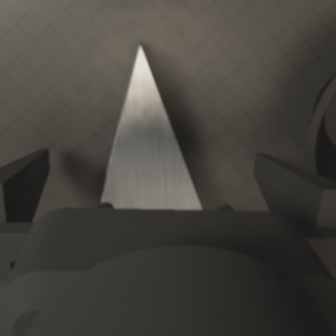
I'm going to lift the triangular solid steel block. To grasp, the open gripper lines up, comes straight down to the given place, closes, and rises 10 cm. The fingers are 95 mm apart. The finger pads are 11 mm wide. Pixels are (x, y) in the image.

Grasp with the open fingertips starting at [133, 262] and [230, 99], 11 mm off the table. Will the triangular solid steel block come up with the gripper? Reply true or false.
false
